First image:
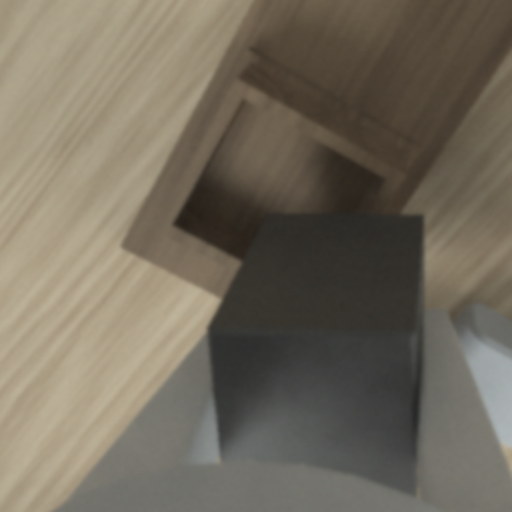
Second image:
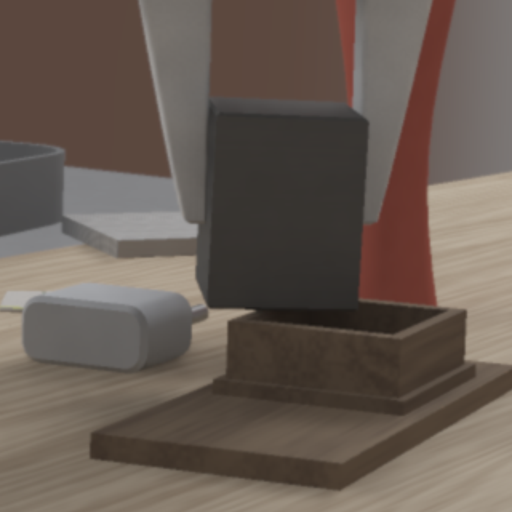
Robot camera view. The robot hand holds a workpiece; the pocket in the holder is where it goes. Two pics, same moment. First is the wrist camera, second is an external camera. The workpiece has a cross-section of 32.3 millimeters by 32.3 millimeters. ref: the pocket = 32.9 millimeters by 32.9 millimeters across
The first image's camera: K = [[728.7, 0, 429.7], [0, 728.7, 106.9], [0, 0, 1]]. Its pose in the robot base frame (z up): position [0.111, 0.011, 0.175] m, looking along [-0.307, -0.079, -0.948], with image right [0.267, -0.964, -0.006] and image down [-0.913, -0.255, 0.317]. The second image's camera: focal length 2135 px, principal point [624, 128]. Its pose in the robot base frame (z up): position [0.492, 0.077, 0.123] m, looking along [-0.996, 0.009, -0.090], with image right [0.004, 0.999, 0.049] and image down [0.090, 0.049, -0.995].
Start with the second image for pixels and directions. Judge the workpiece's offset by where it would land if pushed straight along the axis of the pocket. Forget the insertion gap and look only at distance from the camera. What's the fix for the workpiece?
Move it toward the camera.
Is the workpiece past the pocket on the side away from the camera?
Yes
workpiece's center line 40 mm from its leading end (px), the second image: [284, 117]
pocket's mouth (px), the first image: [277, 202]
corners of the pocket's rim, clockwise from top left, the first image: [243, 98], [386, 179], [309, 297], [171, 225]
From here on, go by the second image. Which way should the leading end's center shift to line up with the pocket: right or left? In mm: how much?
right, 16.6 mm
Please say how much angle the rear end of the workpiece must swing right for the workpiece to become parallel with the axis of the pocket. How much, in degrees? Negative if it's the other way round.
-1.1
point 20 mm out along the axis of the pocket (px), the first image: [255, 251]
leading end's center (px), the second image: [274, 296]
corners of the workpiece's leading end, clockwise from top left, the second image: [198, 281], [334, 284], [354, 311], [209, 309]
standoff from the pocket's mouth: 0.7 mm
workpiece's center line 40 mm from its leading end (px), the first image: [317, 410]
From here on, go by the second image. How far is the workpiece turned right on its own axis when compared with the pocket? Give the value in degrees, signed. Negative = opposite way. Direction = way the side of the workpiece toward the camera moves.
31.7
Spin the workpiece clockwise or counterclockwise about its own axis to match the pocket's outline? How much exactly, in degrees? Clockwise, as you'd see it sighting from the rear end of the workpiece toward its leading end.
clockwise, 31.7°
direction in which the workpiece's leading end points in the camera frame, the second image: [-0.07, 0.99, 0.11]
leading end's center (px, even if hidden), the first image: [349, 280]
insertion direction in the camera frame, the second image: [-0.05, 0.99, 0.09]
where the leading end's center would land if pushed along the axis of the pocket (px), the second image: [274, 299]
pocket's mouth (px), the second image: [350, 314]
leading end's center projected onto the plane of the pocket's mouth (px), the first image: [349, 278]
